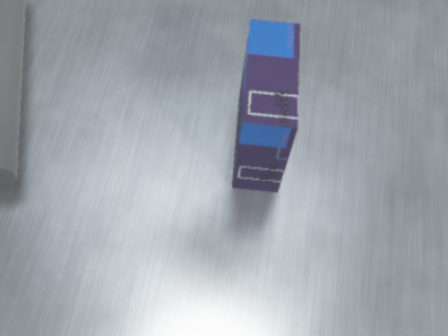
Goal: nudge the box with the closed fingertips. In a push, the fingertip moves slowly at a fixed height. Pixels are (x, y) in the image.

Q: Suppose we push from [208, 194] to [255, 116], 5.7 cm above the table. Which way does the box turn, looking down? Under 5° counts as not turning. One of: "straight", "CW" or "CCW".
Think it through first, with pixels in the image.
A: In the image, it goes mostly up.
The center of mass is at [264, 108]. Projected to the push's height, it's at [267, 97].
The push's line passes through the center of mass.
Pushing up, through the center of mass, slides it with almost no turn.
Answer: straight
